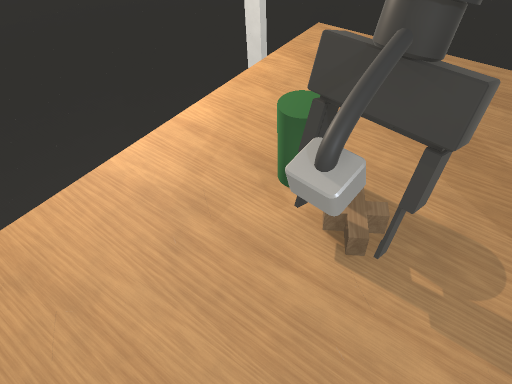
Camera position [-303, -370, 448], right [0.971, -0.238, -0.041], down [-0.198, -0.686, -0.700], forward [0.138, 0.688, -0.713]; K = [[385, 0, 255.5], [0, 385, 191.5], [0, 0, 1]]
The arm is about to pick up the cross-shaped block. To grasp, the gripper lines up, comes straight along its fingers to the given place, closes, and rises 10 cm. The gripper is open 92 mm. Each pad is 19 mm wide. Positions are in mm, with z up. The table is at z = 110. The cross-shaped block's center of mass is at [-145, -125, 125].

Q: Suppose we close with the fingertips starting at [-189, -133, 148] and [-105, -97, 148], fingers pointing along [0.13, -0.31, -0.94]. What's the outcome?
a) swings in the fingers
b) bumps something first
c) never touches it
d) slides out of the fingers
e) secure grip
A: c
